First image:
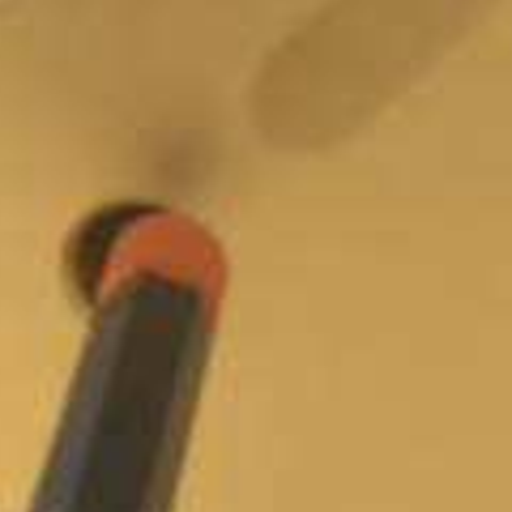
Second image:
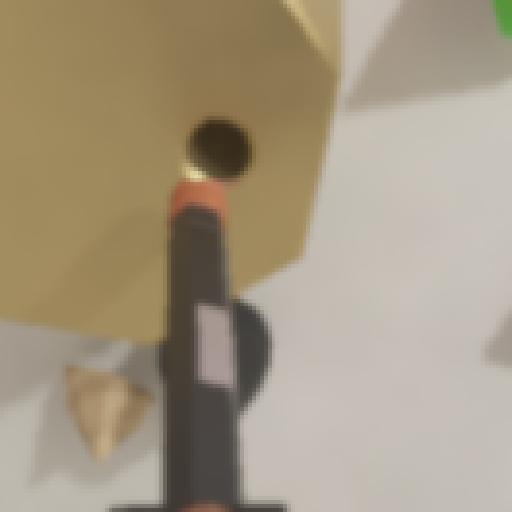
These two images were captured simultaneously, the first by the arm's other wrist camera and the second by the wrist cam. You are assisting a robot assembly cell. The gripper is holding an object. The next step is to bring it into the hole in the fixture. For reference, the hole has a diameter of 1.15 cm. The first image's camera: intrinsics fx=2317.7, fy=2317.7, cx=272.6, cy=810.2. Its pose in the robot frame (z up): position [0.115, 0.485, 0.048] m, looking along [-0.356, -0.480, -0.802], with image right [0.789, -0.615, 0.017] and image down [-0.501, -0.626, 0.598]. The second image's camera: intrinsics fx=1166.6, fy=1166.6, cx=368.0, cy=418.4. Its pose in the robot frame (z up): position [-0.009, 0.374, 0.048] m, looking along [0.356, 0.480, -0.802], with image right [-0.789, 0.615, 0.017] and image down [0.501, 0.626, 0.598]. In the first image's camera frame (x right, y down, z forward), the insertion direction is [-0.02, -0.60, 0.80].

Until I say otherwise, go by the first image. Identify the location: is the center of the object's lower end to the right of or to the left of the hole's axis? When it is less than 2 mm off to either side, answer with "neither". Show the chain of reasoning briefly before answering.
Leading end at (172, 262), hole at (138, 271)
Gap along the axis ≈ 9.0 mm
Pushed straight in, it lands at (174, 219)
Its miss has a component of 32.7 px to the right
Scale that way ≈ 11.84 px/mm
Offset = 32.7 / 11.84 = 2.8 mm
So: right

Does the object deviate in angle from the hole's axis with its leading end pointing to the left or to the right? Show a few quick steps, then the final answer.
Leading end at (172, 262)
30 mm back along its center line: (117, 454)
If it were straight, that would be at (164, 436)
The difference has a component of 45.9 px to the left
At about 14.15 px/mm, that's 45.9 / 14.15 = 3.2 mm
Its rear end leans asin(3.2 / 30) = 6° that way, so its leading end points to the right
So: right

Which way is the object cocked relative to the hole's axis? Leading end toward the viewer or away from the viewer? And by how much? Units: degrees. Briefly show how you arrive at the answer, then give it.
Leading end at (172, 262)
30 mm back along its center line: (117, 454)
If it were straight, that would be at (164, 436)
The difference has a component of 23.3 px away from the viewer
At about 12.64 px/mm, that's 23.3 / 12.64 = 1.8 mm
Its rear end leans asin(1.8 / 30) = 3° that way, so its leading end points toward the viewer
So: 3 deg toward

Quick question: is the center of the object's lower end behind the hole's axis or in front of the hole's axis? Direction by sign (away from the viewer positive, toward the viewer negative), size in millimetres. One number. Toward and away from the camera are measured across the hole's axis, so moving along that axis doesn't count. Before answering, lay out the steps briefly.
The first image: leading end at (172, 262), hole at (138, 271)
The second image: leading end at (197, 202), hole at (218, 154)
Let g be the gap along the axis, d the offset away from the first image's camera, and s the offset to the right in the first image
s ≈ 2.8 mm
In the first image it looks -0.9 mm out along the axis: 0.4 g + 0.92 d - 0.02 s = -0.9
In the second image it looks 8.5 mm out along the axis: 0.42 g - 0.89 d + 0.16 s = 8.5
Solving: g = 9.0 mm, d = -4.8 mm
So: -4.8
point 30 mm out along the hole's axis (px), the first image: (126, 436)
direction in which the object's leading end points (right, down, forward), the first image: [0.10, -0.64, 0.77]
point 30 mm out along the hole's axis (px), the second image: (201, 237)
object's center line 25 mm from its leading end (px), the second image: (198, 269)
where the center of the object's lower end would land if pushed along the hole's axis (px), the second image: (202, 179)
